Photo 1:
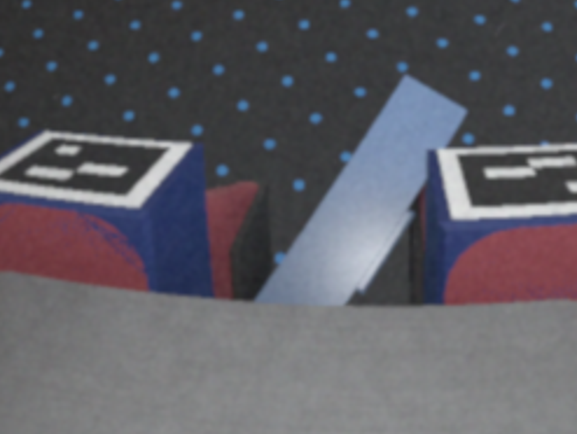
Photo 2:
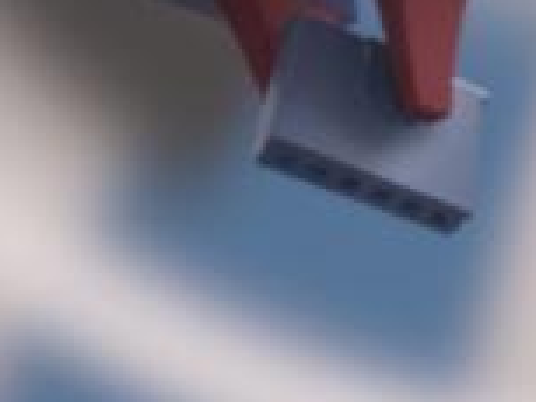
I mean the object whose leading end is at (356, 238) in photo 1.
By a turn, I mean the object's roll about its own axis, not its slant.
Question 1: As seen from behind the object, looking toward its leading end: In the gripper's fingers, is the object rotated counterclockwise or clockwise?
clockwise
